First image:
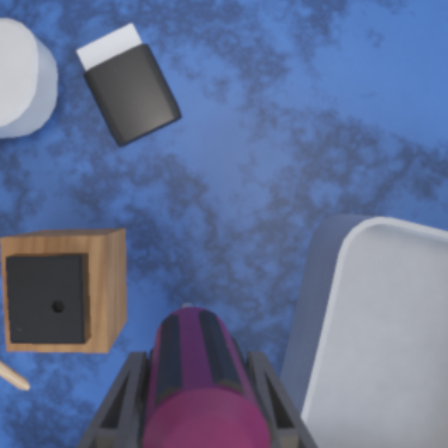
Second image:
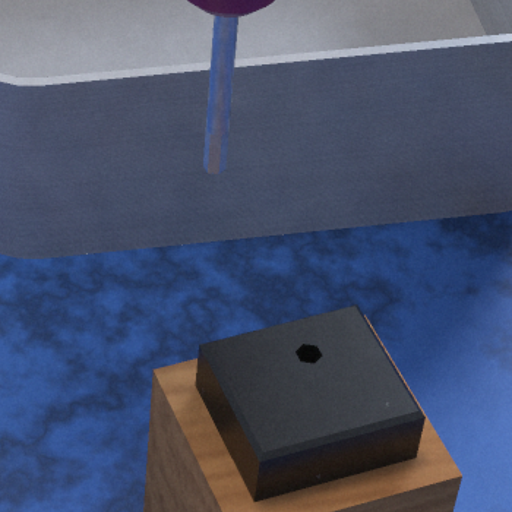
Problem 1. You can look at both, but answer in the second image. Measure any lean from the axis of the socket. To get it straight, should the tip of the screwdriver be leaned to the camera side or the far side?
Lean it 3° to the far side.
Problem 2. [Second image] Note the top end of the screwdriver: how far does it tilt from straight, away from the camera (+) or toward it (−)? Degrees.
3°
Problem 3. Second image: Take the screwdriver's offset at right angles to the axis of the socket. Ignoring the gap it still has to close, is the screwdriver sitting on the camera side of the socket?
No
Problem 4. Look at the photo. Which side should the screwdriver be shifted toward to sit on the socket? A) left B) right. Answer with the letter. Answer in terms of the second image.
B
